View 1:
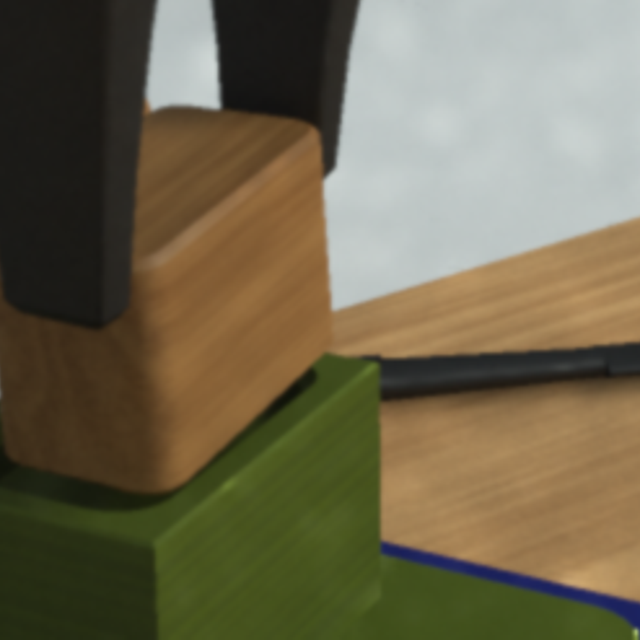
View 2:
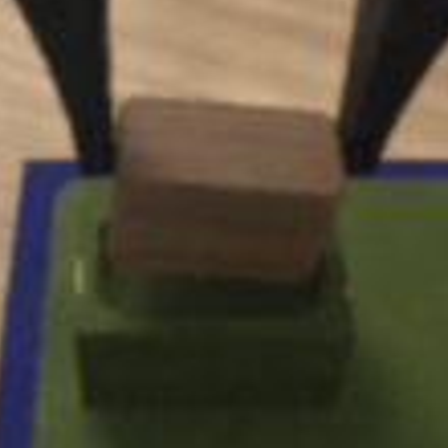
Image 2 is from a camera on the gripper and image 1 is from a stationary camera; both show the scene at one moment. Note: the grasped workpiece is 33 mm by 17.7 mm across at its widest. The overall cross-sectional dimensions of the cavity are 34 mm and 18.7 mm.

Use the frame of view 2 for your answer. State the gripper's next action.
Swing the grasped workpiece's upper end 5 deg left, pivoting on its leading end. Move the grasped workpiece 0.6 mm right and 3.7 mm toward the camera. Then guide it straight in.
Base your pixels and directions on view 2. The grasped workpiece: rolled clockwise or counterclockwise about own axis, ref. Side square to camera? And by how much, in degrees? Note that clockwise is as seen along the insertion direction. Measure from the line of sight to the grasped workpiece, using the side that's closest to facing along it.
12 deg counterclockwise
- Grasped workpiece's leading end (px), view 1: [175, 399]
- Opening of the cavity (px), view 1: [138, 415]
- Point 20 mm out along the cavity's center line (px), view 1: [131, 206]
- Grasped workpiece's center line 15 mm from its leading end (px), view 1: [160, 246]
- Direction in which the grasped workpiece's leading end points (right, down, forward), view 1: [0.12, 0.94, 0.31]
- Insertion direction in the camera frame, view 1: [0.05, 0.97, 0.25]
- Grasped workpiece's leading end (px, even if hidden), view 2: [209, 232]
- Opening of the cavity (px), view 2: [211, 259]
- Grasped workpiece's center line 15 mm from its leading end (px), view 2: [224, 172]
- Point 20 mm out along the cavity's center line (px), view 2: [218, 177]
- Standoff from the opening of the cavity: 2.3 mm
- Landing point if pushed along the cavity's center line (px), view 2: [209, 240]
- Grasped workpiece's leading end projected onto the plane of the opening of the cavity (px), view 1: [175, 422]
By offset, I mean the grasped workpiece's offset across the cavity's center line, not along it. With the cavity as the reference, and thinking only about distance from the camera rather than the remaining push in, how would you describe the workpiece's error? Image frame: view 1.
Closer to the camera than the target
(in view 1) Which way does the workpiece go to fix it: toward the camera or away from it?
Away from the camera, 1.7 mm.
